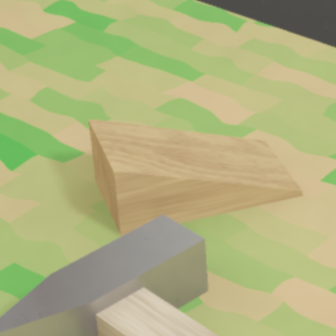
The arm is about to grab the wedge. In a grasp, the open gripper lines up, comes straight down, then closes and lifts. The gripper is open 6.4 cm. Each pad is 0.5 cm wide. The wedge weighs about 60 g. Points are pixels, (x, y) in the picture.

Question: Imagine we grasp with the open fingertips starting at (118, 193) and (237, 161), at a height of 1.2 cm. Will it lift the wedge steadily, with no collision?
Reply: No
